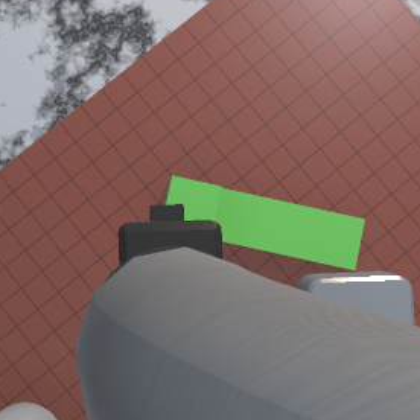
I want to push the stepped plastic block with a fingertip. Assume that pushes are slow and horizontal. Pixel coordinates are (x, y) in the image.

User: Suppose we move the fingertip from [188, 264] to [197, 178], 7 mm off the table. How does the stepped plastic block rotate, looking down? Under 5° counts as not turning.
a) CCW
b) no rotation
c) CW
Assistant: c
